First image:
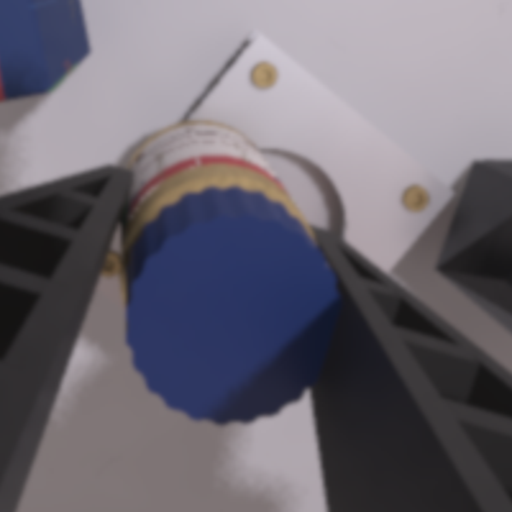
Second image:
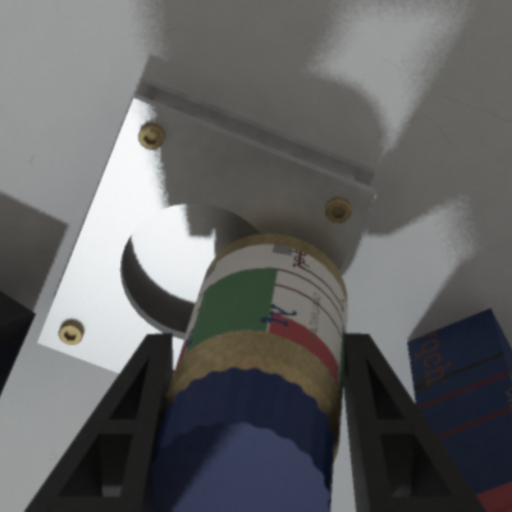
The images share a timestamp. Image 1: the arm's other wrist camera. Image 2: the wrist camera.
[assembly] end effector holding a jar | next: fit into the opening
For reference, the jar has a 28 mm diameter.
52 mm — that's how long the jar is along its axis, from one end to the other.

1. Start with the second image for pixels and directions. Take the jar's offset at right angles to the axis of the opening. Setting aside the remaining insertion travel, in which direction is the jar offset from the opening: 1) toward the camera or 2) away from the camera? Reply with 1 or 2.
2
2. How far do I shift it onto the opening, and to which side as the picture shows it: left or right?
15.2 mm to the left
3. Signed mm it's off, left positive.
-15.2 mm
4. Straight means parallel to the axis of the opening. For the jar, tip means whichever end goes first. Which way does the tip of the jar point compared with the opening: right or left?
Right
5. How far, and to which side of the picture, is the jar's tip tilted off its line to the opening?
4° to the right
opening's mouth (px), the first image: (267, 227)
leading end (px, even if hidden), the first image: (196, 191)
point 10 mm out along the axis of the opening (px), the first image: (273, 245)
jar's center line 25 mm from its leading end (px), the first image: (210, 239)
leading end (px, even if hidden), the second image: (275, 293)
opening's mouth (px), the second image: (198, 274)
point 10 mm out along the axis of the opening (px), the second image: (191, 304)
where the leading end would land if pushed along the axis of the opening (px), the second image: (275, 290)
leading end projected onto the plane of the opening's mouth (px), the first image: (196, 190)
